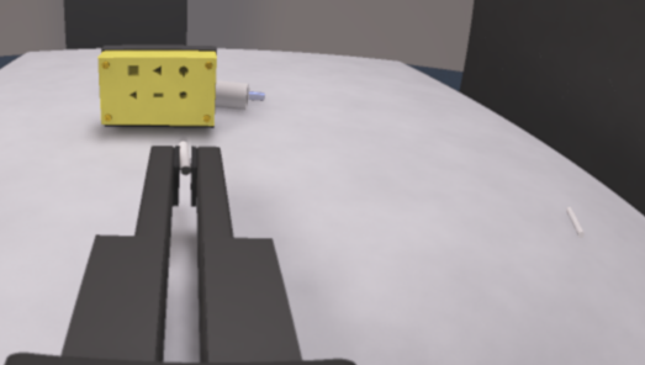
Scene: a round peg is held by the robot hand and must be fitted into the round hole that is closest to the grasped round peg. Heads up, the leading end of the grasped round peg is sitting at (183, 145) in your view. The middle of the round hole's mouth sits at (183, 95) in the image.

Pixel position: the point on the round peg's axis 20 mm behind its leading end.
(184, 159)
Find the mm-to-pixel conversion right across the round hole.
1.5
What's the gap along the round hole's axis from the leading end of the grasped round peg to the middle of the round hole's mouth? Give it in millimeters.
Unclear at this size: about 66 to 98 mm. A closer look would settle it.
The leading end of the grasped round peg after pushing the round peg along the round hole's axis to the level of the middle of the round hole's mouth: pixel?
(183, 96)
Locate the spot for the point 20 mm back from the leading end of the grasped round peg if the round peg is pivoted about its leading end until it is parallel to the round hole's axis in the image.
(183, 162)
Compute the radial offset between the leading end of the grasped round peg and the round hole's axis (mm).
0.9
